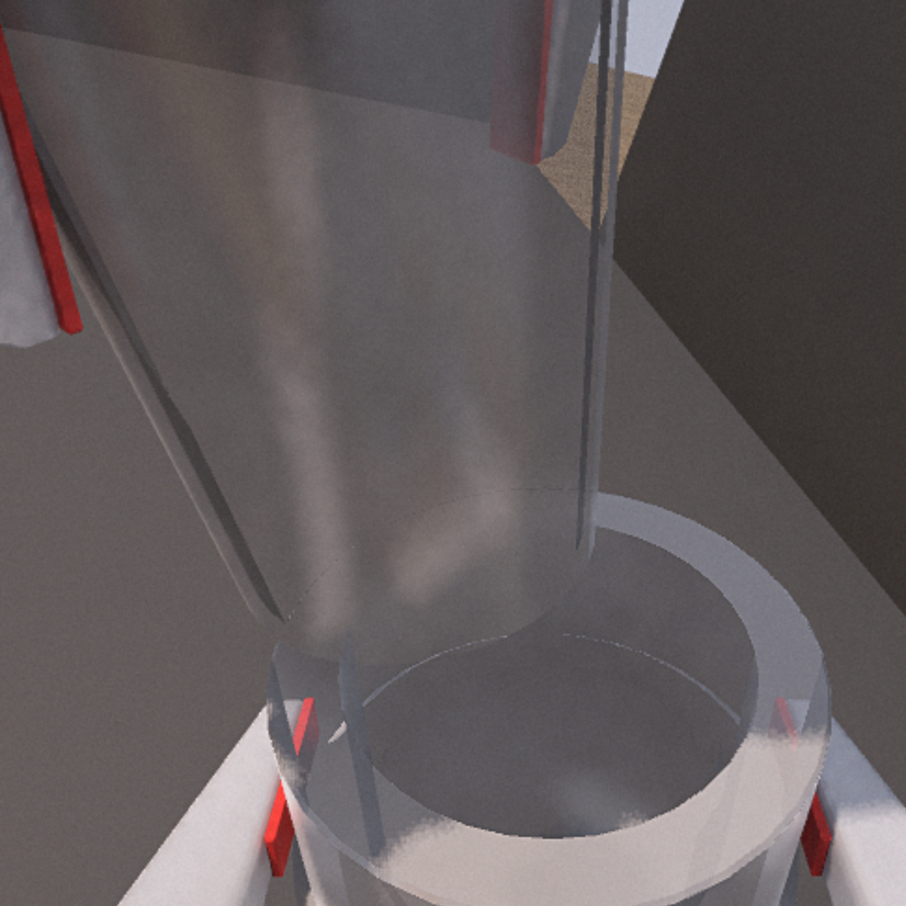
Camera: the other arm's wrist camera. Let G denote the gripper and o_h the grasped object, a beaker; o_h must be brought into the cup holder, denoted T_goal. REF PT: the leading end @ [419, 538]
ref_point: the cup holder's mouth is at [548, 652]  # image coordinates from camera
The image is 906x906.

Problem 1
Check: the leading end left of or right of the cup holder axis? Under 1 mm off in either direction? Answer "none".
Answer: left
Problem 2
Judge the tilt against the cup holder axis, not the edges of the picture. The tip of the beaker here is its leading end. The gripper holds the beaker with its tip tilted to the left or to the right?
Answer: The tip is tilted to the right.
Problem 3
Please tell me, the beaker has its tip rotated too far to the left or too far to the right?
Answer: Too far to the right.
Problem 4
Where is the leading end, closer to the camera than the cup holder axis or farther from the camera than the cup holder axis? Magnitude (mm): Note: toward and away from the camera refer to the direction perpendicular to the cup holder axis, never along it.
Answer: 11.1 mm farther
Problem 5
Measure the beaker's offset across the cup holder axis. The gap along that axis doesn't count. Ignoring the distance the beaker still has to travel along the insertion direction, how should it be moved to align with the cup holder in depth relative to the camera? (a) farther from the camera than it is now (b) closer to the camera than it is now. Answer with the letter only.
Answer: b
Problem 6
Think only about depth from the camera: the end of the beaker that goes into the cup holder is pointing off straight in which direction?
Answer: Toward the camera
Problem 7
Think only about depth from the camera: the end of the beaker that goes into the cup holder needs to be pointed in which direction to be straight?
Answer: Away from the camera
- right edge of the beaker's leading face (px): [593, 517]
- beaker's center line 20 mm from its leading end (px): [377, 334]
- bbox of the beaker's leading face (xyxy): [243, 444, 594, 665]
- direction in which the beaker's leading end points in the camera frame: [0.10, 0.81, 0.58]
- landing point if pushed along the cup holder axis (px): [422, 569]
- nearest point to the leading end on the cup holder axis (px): [548, 620]
